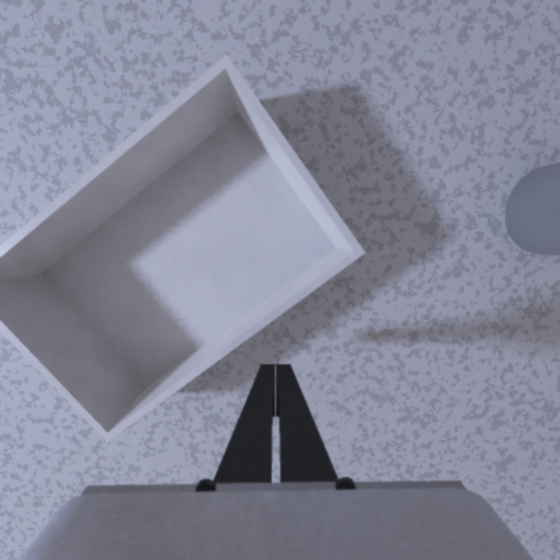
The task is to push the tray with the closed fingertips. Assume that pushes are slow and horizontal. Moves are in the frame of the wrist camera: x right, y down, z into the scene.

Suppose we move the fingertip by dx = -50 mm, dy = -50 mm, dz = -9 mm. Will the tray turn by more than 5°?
No

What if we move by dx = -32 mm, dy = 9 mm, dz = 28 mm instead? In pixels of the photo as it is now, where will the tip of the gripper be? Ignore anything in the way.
(227, 370)

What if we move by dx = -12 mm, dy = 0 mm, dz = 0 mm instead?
(253, 370)
